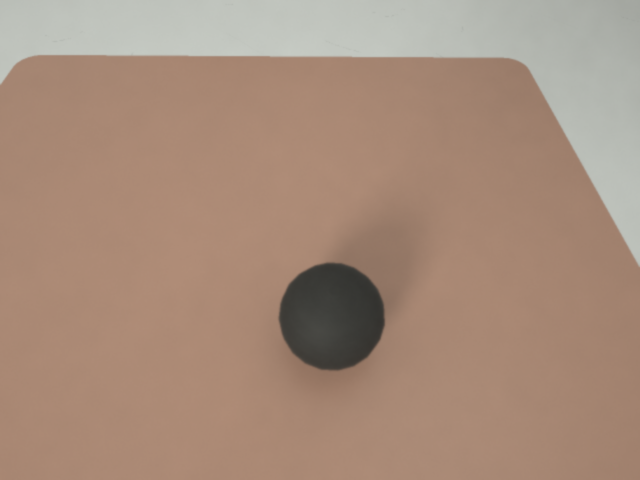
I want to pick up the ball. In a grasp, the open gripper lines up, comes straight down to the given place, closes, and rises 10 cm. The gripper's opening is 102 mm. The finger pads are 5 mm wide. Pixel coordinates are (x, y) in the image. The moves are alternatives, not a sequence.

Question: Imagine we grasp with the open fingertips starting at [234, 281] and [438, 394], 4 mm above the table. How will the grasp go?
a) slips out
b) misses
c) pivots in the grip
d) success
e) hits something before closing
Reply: d

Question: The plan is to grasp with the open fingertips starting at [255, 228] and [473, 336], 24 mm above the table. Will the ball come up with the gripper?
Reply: No

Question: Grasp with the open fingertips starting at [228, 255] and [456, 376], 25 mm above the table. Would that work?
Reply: Yes

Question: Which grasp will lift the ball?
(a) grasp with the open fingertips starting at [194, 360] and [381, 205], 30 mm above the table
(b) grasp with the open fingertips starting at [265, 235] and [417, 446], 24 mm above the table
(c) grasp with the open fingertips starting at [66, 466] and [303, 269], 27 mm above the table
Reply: (b)

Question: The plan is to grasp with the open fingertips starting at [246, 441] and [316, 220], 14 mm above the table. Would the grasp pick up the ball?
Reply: No.
